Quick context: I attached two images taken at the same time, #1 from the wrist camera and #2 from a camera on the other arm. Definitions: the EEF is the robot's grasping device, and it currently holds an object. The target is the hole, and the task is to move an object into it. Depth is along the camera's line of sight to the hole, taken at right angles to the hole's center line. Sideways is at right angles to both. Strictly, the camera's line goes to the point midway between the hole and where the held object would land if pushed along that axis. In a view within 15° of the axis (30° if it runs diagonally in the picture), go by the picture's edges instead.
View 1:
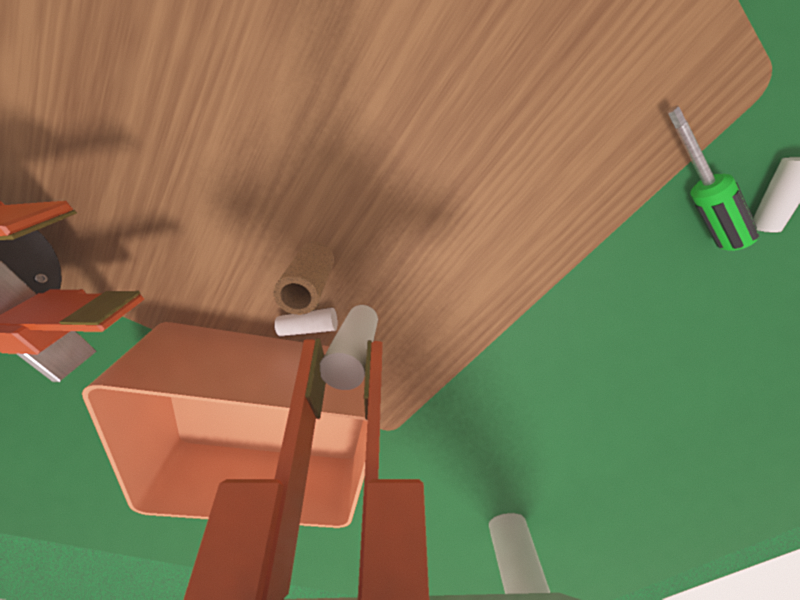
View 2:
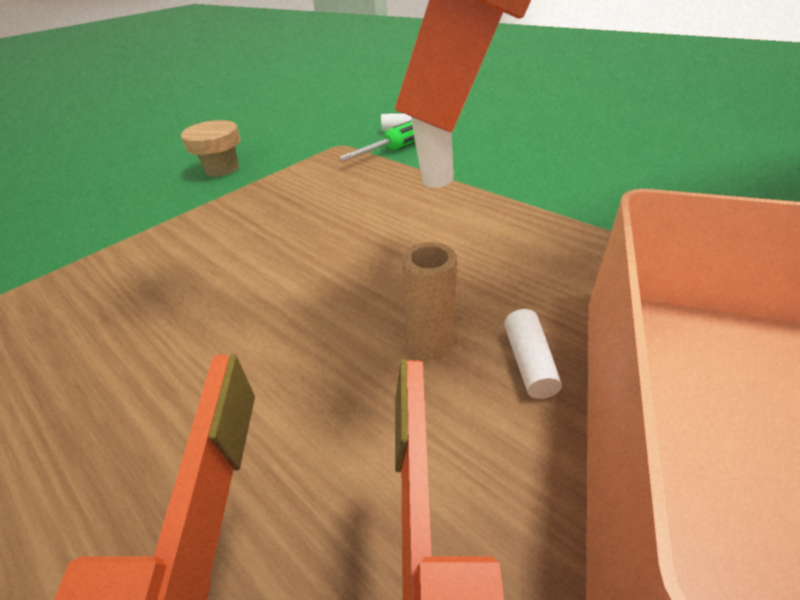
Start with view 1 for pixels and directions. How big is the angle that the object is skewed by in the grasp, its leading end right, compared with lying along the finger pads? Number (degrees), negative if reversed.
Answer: 7
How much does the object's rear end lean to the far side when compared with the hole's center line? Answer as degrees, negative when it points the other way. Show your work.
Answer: Leading end at (363, 318)
30 mm back along its center line: (348, 356)
If it were straight, that would be at (357, 362)
The difference has a component of 3.2 px to the near side
At about 2.07 px/mm, that's 3.2 / 2.07 = 1.5 mm
Its rear end leans asin(1.5 / 30) = 3° that way, so its leading end points to the far side
So: -3
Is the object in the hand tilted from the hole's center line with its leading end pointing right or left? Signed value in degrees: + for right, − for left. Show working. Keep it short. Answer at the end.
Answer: Leading end at (363, 318)
30 mm back along its center line: (348, 356)
If it were straight, that would be at (357, 362)
The difference has a component of 11.1 px left
At about 2.66 px/mm, that's 11.1 / 2.66 = 4.2 mm
Its rear end leans asin(4.2 / 30) = 8° that way, so its leading end points right
So: 8
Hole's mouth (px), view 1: (295, 296)
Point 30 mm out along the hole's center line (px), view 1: (277, 332)
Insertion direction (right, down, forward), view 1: [-0.03, -0.50, 0.86]
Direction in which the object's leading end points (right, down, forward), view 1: [0.08, -0.41, 0.91]
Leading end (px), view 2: (438, 178)
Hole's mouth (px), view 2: (429, 257)
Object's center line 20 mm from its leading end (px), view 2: (433, 136)
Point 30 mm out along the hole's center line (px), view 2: (428, 189)
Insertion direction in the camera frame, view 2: [0.06, 0.75, 0.66]
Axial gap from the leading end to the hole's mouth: 17.2 mm
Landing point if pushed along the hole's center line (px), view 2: (438, 213)
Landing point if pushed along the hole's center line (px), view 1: (365, 299)
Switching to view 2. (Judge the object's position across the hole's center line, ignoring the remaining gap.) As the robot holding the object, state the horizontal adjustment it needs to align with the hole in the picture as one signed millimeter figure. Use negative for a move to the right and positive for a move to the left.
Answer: +3.8 mm
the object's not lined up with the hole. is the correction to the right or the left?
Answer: to the left
